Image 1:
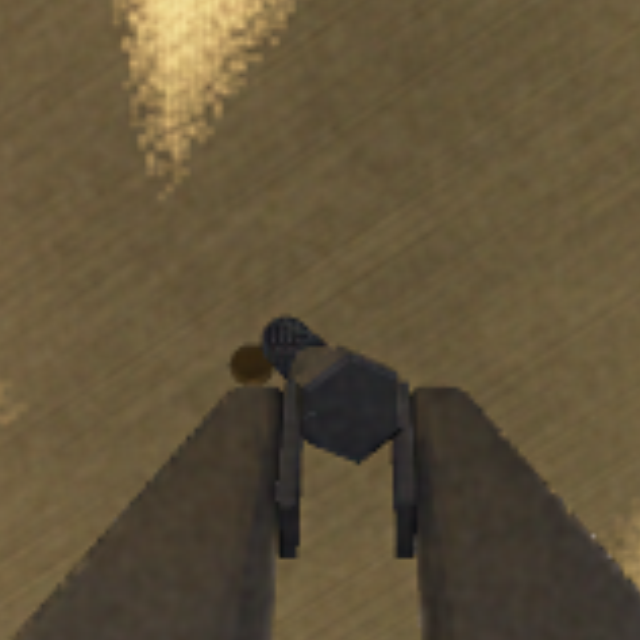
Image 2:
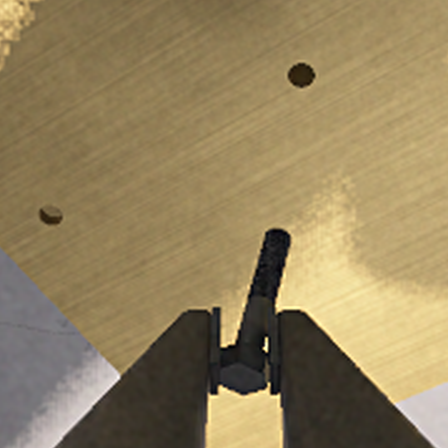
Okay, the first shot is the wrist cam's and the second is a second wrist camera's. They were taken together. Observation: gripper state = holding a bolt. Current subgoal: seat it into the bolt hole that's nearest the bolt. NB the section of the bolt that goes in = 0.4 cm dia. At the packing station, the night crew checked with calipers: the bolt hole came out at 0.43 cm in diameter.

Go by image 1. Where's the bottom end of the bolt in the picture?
[284, 340]

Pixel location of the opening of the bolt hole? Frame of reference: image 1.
[252, 365]

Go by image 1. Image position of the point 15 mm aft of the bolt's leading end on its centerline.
[320, 375]

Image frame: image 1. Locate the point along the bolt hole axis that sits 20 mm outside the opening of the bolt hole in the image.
[253, 436]

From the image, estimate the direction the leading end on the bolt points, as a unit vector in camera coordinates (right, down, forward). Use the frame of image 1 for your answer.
[-0.20, -0.19, 0.96]

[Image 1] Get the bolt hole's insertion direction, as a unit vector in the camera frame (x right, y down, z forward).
[-0.06, -0.31, 0.95]

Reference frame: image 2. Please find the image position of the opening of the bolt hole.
[301, 75]

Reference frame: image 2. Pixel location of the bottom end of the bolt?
[278, 237]

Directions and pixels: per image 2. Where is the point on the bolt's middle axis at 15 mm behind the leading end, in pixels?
[258, 312]

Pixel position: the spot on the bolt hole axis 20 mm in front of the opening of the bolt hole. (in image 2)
[299, 138]

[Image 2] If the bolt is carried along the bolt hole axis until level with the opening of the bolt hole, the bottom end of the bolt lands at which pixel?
[284, 135]

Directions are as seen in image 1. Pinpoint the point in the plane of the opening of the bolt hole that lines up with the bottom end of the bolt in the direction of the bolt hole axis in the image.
[276, 252]

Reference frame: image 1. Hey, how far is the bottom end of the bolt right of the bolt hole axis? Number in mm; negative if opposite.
3

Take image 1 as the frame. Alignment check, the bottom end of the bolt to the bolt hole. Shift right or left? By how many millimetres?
Left, 3 mm

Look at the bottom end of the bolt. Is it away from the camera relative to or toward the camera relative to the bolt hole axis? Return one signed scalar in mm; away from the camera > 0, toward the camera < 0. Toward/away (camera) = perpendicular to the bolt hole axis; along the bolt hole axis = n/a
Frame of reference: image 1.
-11

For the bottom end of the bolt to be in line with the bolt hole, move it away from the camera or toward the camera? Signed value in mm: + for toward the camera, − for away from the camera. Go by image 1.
-11

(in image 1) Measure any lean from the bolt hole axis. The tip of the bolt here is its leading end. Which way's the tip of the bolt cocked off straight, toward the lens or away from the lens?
Away

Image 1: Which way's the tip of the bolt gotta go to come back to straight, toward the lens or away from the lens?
Toward

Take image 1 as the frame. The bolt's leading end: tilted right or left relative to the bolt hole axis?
Left

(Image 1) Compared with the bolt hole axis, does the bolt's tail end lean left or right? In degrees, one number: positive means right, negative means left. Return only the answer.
8

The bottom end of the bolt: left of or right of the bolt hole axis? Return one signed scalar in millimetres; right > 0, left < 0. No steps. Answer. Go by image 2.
-2

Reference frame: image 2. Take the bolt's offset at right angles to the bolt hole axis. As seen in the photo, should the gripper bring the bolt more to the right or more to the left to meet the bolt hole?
It should bring it more to the right.

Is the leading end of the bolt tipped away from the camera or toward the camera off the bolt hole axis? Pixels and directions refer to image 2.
Toward

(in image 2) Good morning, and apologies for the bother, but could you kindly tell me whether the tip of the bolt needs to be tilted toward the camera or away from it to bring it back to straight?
Away
